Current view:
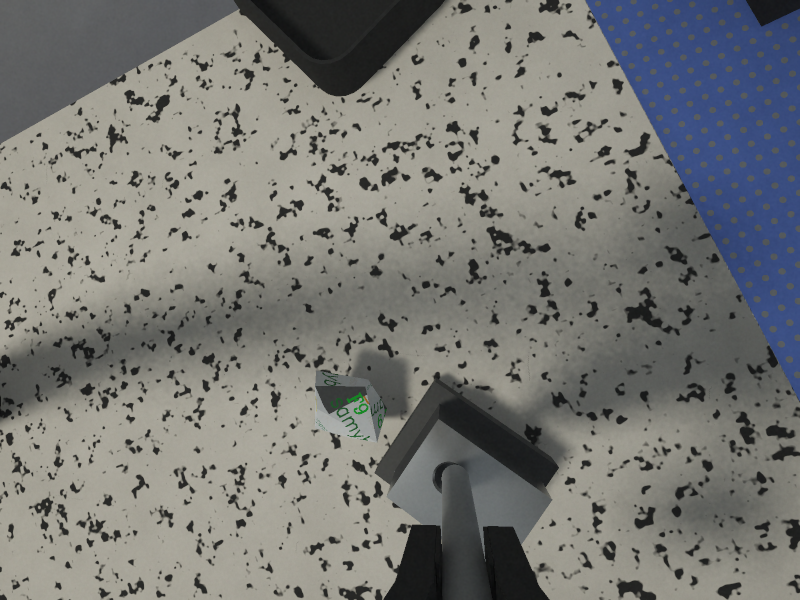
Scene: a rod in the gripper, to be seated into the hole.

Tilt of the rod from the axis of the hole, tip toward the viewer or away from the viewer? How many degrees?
2° away
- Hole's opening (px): (449, 478)

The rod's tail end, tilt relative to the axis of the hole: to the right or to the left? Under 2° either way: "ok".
ok

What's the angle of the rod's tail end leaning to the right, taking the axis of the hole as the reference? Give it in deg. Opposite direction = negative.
1
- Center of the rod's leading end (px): (455, 478)
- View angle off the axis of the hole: 25°

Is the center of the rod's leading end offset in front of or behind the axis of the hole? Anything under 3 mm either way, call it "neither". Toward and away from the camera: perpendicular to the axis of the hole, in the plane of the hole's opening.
neither
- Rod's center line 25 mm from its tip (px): (457, 501)
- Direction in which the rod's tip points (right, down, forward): [0.12, 0.09, 0.99]
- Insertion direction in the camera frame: [0.13, 0.05, 0.99]
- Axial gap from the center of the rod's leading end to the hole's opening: 0.5 mm
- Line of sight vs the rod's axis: 22°

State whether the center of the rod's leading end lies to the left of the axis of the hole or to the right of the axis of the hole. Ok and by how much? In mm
3.3 mm right

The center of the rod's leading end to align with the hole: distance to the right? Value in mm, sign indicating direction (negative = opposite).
-3.3
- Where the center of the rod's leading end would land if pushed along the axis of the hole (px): (455, 478)
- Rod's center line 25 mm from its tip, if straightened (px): (456, 504)
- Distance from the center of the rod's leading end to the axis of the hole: 3.3 mm
